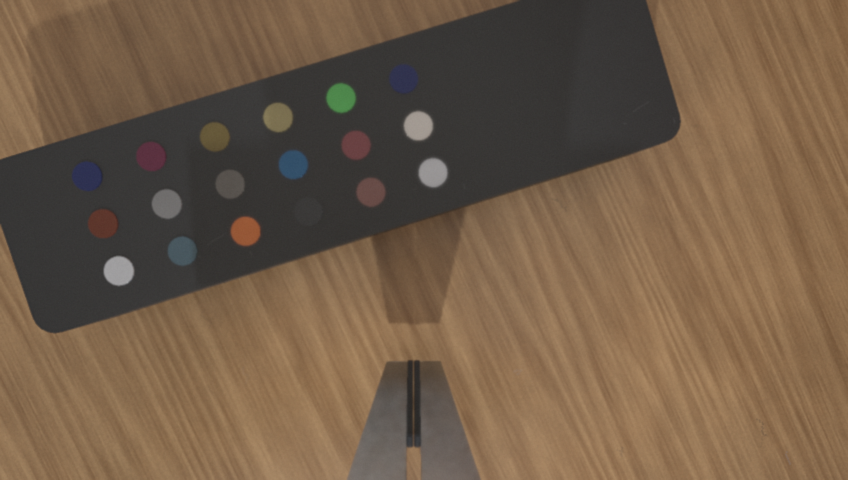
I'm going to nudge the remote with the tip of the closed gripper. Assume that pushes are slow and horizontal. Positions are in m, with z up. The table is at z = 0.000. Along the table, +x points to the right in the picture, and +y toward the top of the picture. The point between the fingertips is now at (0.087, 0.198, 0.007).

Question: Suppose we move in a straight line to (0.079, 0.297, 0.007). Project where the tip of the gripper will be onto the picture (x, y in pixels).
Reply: (384, 2)

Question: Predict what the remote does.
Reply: It slides, and turns counterclockwise by about 35° (seen from above).
